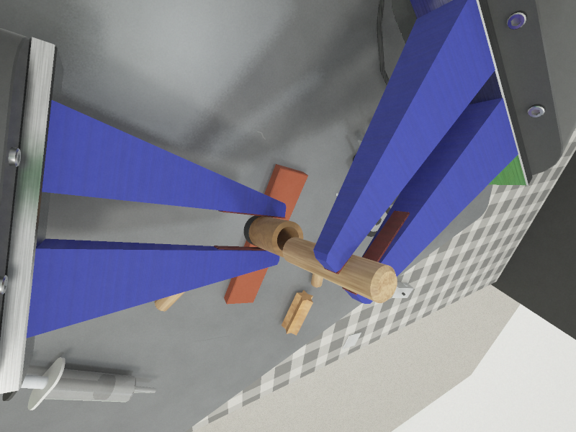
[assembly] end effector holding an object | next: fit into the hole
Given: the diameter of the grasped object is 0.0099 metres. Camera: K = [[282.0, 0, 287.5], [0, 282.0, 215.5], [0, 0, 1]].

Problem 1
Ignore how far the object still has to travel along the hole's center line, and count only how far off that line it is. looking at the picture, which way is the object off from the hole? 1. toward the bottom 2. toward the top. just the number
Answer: 1
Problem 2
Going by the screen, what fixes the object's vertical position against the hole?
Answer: Bring it higher
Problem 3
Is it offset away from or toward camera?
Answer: Toward
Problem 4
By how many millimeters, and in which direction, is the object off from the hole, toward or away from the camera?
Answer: 4 mm toward the camera
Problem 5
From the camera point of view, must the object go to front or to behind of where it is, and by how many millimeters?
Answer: To behind, 4 mm
